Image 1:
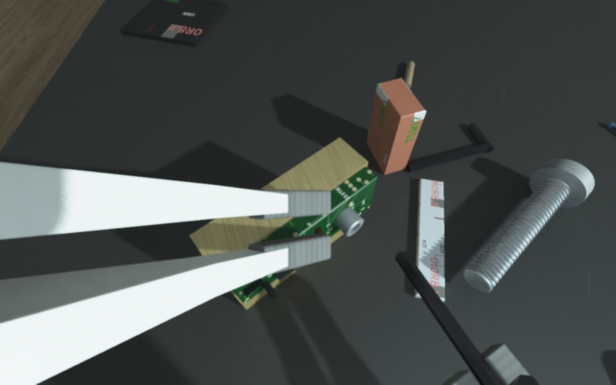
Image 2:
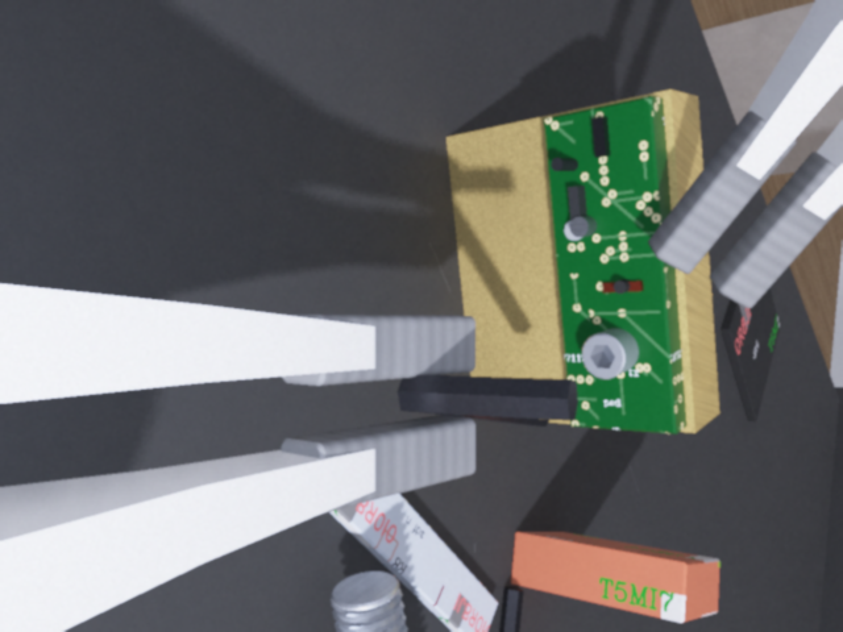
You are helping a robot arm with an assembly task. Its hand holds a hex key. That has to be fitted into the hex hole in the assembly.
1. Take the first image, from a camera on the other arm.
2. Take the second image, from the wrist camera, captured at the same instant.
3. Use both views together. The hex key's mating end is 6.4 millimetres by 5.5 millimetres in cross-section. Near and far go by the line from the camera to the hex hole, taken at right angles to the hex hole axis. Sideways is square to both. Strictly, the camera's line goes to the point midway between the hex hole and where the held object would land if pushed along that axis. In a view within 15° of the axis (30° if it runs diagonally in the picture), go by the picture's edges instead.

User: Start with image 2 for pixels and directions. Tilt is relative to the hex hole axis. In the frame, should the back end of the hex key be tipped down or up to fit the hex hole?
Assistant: down
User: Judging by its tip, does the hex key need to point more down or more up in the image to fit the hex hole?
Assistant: up
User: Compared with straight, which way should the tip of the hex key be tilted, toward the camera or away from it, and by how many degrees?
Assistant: Toward the camera, 20°
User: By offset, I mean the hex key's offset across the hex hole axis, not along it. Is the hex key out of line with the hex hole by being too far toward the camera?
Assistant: No
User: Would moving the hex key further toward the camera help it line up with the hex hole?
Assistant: Yes
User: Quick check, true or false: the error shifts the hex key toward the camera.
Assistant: False
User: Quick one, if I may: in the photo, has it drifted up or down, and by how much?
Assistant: Down, 5.8 mm
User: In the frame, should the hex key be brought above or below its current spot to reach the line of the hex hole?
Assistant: Above
